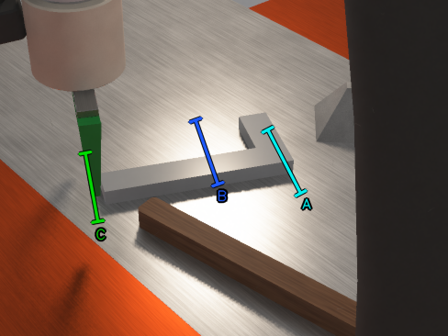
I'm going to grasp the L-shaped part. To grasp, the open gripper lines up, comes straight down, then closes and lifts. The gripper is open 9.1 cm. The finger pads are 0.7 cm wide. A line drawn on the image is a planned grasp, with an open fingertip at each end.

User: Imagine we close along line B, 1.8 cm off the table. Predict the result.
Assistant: The fingers miss it, and close on air.
